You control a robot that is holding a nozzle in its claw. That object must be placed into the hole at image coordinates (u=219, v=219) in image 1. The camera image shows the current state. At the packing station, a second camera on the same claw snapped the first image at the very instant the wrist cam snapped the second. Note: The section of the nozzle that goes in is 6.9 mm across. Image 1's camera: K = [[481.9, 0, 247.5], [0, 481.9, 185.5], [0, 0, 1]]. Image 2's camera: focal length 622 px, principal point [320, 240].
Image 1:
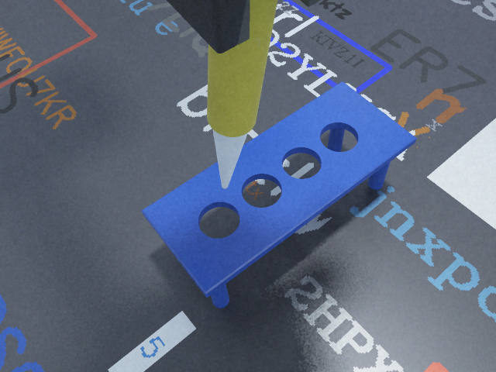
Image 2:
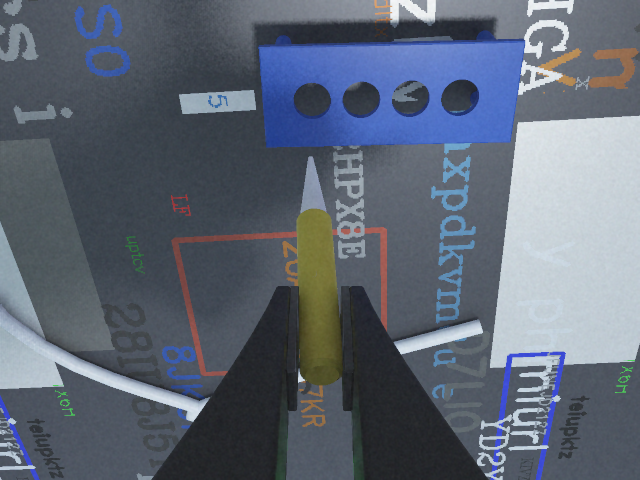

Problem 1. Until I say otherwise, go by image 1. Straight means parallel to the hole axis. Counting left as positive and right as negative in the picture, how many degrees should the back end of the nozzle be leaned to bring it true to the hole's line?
7°

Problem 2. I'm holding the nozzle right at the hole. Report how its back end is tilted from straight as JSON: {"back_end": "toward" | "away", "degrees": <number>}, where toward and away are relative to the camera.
{"back_end": "toward", "degrees": 8}

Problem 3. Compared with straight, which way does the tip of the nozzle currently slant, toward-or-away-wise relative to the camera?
Away from the camera

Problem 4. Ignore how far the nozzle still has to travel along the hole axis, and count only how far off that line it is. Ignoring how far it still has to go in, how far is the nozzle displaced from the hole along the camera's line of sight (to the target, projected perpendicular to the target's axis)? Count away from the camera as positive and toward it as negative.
-6.4 mm

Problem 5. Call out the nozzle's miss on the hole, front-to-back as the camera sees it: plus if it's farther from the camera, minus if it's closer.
-6.4 mm

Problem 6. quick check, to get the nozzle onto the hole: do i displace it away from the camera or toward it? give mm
away from the camera, 6.4 mm

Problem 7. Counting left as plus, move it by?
2.9 mm

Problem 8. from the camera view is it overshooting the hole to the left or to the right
to the right

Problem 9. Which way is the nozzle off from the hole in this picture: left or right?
right
